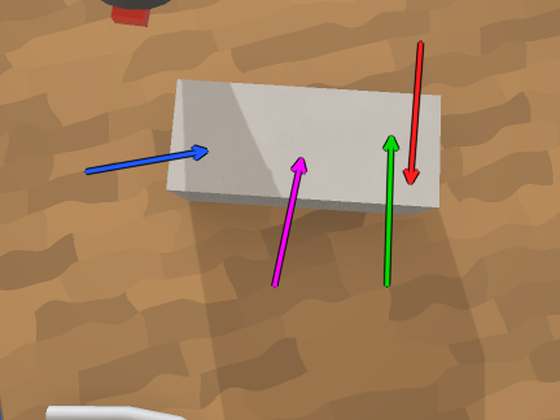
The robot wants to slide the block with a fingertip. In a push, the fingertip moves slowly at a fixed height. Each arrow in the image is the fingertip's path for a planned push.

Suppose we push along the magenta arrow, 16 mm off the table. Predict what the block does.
It slides along with almost no turn.
